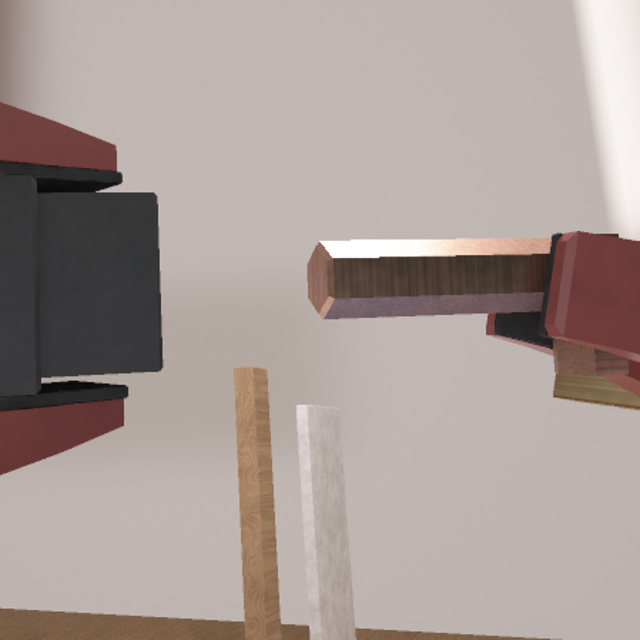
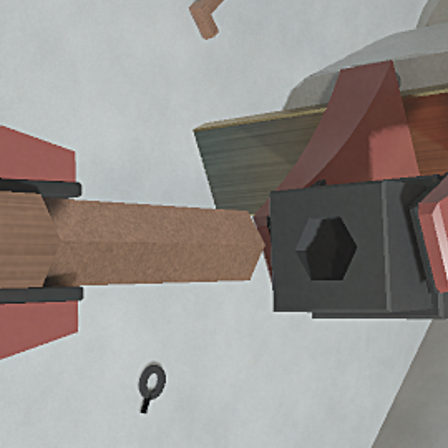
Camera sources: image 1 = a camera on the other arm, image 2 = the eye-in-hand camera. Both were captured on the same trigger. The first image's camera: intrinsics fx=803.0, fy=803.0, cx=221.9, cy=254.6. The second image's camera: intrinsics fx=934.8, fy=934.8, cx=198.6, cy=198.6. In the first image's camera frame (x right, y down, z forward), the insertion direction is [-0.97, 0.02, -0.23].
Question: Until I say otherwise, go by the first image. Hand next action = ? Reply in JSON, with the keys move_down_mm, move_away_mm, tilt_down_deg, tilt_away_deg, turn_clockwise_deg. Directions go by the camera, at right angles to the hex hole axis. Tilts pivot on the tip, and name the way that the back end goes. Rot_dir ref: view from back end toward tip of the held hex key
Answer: {"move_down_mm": 0.0, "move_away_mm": 0.1, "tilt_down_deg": 0, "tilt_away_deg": 0, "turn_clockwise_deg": 0}
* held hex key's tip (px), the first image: [317, 280]
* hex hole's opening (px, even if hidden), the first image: [149, 285]
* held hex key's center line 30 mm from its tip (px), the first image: [535, 274]
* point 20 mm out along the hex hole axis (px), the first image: [313, 280]
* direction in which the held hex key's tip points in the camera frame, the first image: [-0.97, 0.02, -0.23]
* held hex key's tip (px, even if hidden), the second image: [235, 246]
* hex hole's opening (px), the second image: [325, 248]
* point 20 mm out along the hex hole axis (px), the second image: [237, 247]
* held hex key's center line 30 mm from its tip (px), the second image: [45, 243]
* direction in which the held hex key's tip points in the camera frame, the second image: [0.64, 0.05, 0.77]
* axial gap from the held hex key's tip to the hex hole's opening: 20 mm
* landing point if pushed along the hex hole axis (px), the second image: [325, 248]
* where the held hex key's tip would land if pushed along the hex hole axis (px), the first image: [149, 284]
